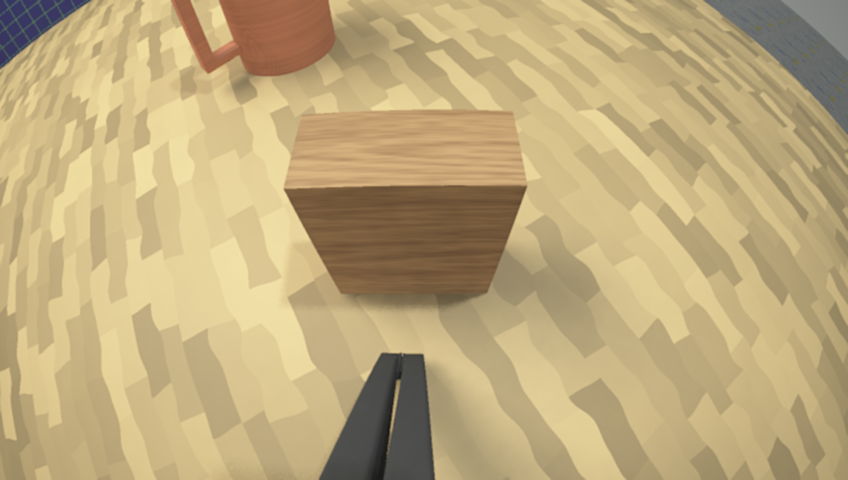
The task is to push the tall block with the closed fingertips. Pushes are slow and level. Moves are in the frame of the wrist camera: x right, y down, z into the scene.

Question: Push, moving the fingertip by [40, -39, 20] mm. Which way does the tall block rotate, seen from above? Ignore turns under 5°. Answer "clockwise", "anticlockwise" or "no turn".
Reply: anticlockwise
